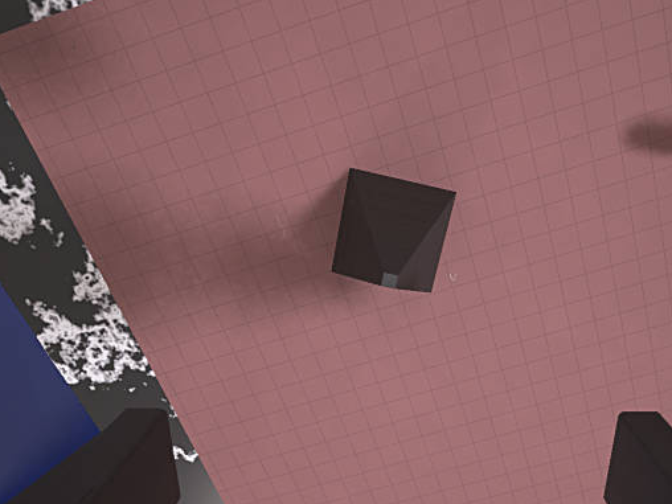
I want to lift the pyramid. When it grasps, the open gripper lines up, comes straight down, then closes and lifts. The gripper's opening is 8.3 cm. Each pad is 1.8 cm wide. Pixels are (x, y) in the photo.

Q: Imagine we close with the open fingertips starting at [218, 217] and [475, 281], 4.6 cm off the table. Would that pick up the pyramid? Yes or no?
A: Yes
